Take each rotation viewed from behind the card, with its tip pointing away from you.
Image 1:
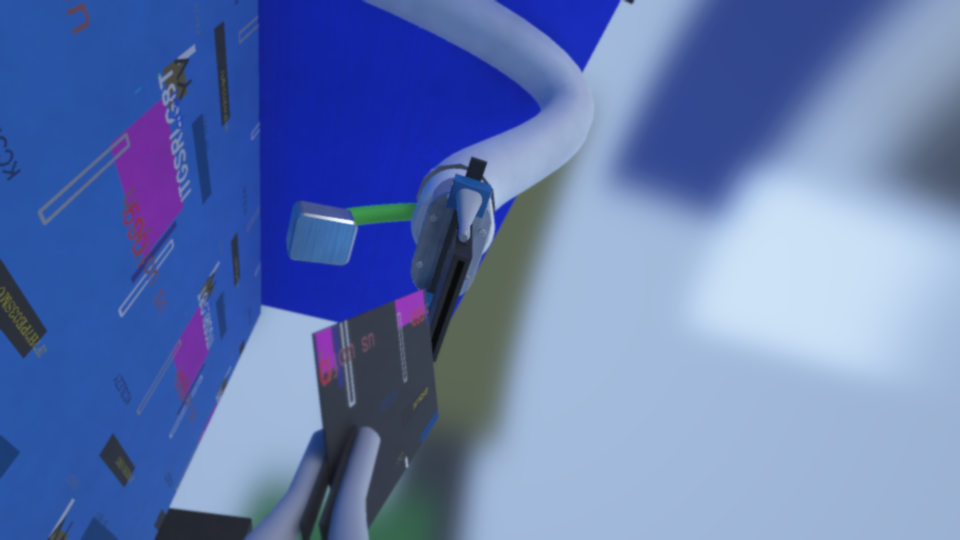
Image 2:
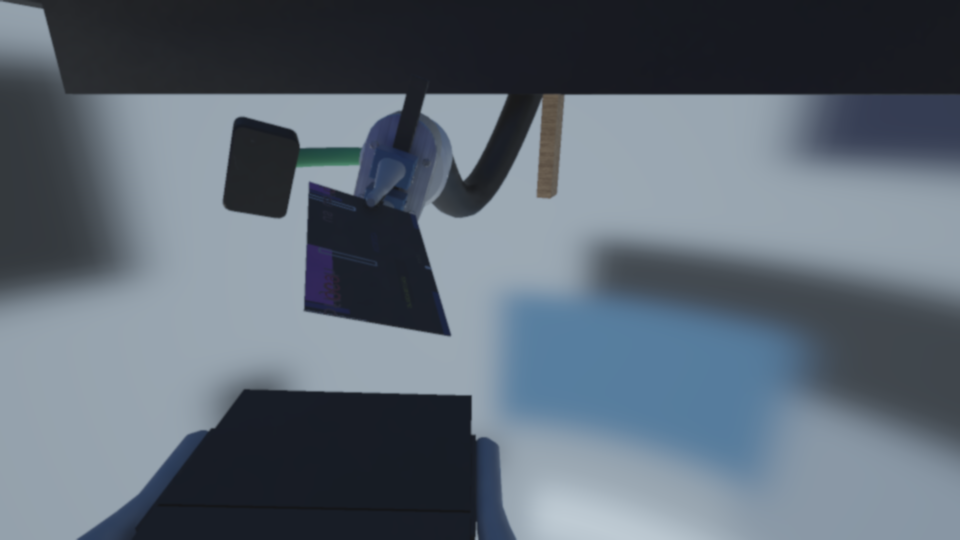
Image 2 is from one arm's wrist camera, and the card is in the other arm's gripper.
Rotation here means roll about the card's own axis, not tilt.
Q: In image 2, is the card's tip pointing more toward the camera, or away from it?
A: Toward

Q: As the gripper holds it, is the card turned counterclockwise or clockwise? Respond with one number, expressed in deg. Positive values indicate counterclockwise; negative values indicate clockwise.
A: +6
